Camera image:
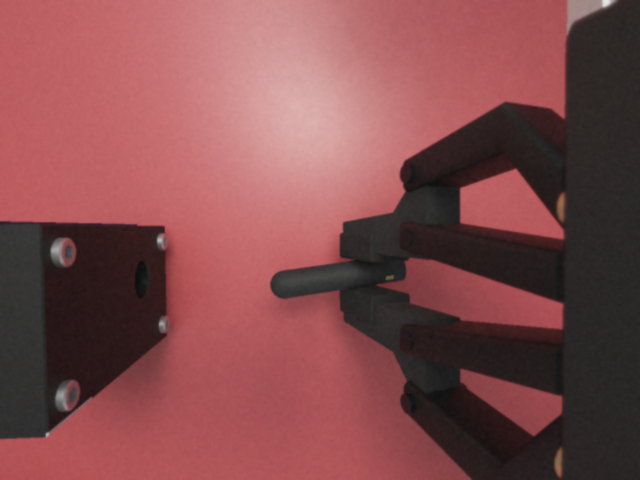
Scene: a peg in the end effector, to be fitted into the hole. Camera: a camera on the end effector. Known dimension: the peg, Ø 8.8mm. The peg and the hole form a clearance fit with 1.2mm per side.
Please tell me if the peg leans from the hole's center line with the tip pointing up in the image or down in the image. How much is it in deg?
7.3° down
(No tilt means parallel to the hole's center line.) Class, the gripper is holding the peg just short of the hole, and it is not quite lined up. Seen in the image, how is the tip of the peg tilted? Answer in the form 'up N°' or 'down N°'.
down 7.3°
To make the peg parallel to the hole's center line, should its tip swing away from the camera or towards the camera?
Away
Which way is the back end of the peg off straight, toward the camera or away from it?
Away from the camera, by 8.5°.
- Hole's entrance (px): [143, 279]
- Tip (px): [270, 286]
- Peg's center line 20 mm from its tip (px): [333, 277]
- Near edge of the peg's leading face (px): [270, 286]
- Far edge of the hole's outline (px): [149, 279]
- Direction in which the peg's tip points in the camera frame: [-0.97, 0.12, -0.22]
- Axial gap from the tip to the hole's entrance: 38 mm
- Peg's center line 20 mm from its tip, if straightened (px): [335, 285]
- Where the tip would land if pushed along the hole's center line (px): [143, 288]
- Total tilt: 11.1°
